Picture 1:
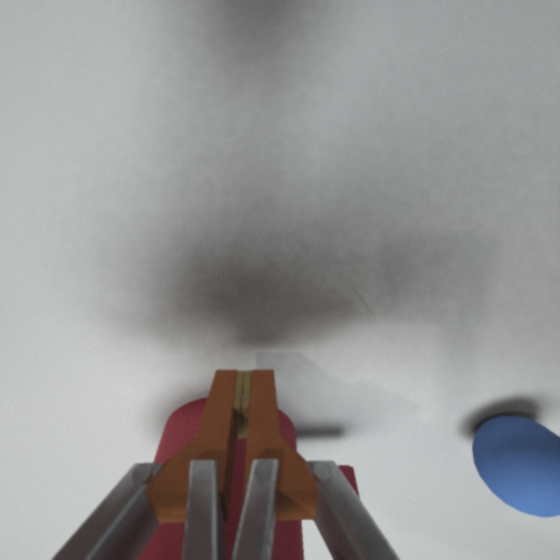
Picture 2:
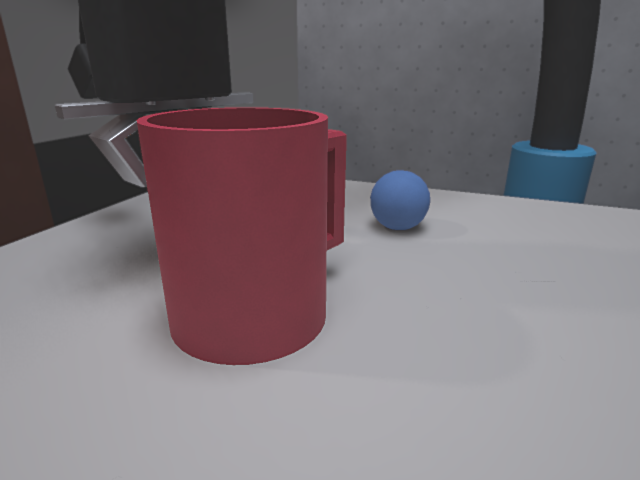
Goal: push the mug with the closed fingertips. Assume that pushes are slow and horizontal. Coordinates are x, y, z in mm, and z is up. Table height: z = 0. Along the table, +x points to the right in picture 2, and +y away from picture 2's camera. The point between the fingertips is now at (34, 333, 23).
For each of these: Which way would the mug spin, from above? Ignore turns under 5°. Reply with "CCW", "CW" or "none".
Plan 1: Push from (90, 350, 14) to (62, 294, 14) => CCW
